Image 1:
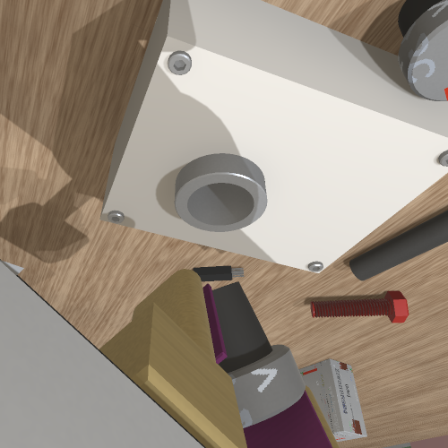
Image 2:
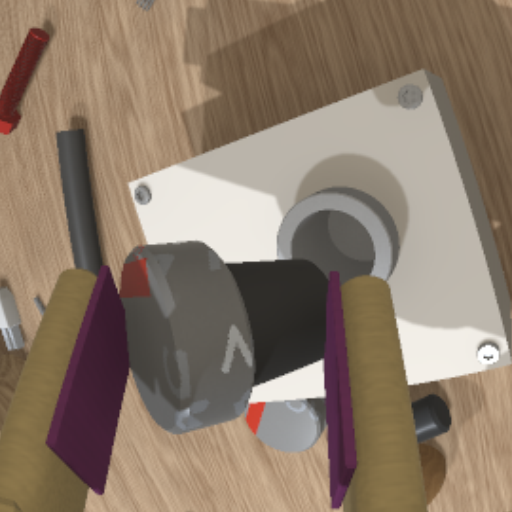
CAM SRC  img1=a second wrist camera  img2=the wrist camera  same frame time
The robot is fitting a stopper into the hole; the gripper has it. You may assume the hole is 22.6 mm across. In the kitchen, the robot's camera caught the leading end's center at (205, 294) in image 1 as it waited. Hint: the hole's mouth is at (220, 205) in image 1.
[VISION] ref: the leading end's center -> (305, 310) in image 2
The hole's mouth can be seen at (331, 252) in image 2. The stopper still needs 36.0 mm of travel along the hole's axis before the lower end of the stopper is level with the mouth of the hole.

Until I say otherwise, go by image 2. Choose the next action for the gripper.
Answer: Tilt the stopper's rear end 32 degrees to the right and 2 degrees toward the bottom of the picture, pivoting on its leading end. Shift the stopper 7.1 mm to the left. Then push it straight in.
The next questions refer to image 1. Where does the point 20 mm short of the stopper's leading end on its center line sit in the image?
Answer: (233, 367)
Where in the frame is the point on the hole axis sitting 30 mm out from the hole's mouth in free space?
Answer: (223, 284)
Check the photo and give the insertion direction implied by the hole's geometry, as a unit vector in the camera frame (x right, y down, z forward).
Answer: [0.05, -0.77, 0.64]
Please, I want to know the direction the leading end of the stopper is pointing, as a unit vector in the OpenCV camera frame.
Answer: [-0.35, -0.90, 0.26]
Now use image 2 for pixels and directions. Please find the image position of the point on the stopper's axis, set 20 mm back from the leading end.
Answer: (206, 331)
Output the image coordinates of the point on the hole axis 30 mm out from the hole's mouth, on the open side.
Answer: (283, 293)
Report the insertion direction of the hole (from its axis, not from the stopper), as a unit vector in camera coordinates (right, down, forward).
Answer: [0.41, -0.06, 0.91]
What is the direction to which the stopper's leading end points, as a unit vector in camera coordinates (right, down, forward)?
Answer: [0.83, 0.00, 0.55]
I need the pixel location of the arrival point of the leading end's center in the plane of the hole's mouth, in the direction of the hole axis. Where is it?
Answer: (358, 255)
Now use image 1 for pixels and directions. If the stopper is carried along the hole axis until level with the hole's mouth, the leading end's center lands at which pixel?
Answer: (205, 196)
